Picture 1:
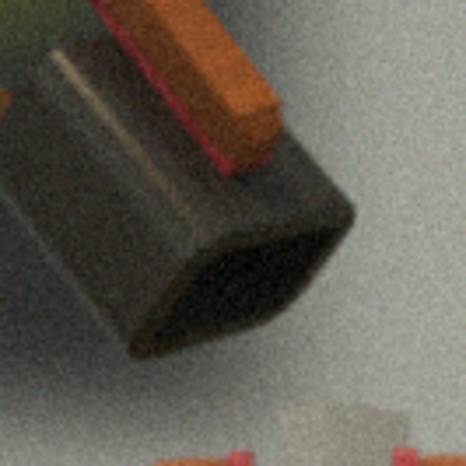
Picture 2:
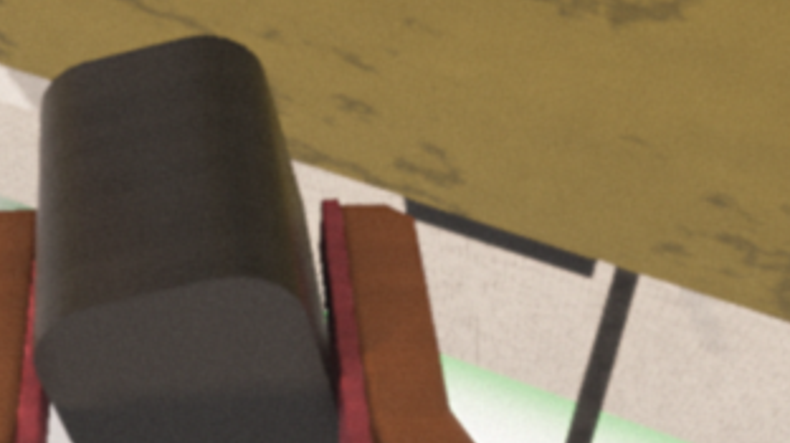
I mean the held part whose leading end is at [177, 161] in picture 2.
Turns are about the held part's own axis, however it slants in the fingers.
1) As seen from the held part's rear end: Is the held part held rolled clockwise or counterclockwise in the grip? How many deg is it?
13.8 deg counterclockwise
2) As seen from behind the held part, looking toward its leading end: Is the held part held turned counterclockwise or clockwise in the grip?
counterclockwise
